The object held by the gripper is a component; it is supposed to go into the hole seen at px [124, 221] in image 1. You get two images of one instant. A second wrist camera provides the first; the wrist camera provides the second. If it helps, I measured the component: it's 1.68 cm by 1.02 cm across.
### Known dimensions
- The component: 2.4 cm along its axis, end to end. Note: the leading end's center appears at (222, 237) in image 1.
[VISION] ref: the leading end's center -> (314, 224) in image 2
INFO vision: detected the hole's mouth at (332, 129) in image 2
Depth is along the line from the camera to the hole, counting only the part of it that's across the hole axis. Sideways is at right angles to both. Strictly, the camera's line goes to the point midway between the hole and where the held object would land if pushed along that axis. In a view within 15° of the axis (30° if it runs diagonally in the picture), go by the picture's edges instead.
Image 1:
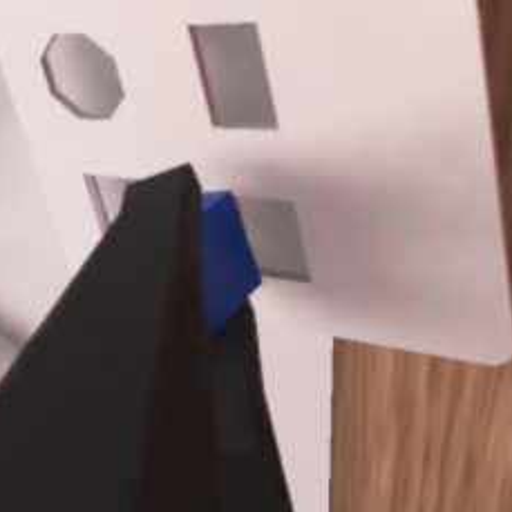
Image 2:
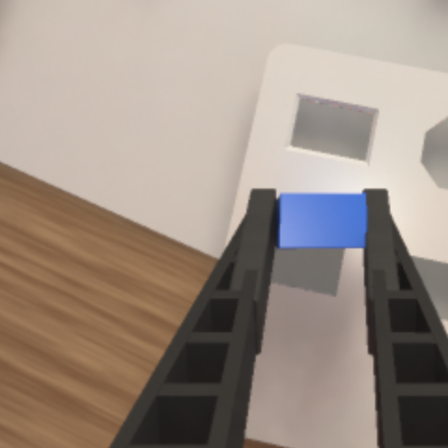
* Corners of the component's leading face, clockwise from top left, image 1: (183, 193), (231, 189), (263, 282), (214, 282)
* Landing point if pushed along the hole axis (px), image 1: (226, 232)
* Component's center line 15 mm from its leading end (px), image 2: (319, 222)

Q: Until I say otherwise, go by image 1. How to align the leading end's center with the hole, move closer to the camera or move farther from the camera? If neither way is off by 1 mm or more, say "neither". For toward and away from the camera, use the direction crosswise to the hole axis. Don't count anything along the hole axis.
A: Farther
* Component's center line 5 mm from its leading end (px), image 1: (206, 251)
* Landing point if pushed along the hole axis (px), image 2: (314, 224)
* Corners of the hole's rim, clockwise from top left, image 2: (299, 97), (374, 112), (365, 161), (289, 145)

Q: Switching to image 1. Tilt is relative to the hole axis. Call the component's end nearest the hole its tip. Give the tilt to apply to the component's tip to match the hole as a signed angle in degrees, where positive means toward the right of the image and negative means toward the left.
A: -7°

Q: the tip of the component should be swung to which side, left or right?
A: left

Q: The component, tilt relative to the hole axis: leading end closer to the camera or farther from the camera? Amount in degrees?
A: 2° farther

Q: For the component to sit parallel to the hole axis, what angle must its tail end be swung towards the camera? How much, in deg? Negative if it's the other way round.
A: -2
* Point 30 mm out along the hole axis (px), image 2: (326, 112)

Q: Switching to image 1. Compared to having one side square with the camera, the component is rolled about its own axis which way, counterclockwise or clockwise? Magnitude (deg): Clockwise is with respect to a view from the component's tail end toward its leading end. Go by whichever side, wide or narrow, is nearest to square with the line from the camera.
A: 29° clockwise
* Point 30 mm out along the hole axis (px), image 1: (22, 329)

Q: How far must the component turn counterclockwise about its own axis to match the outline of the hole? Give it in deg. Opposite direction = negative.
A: -11

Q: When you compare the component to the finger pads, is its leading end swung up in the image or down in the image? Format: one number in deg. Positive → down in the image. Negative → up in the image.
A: 6

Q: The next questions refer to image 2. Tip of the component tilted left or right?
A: Left

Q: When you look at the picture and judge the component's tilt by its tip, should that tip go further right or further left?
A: The tip should go further right.
